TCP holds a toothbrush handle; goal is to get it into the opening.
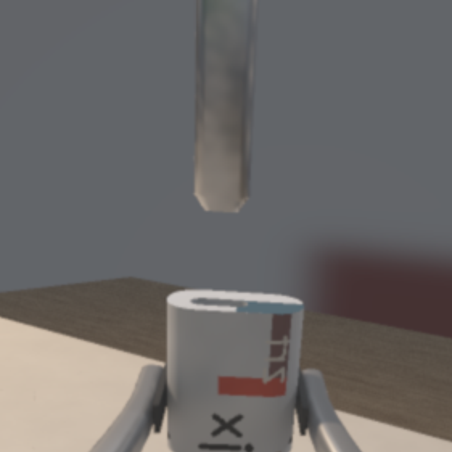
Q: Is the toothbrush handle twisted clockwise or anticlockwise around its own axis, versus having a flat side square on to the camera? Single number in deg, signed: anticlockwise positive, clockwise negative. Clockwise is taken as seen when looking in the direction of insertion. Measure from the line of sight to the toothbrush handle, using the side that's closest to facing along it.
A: -5
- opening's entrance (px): [218, 302]
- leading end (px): [221, 211]
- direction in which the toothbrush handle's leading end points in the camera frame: [-0.08, 0.94, 0.32]
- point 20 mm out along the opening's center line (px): [221, 227]
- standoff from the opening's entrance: 0.0240 m
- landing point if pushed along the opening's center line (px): [218, 301]
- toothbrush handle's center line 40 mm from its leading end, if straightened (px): [226, 33]
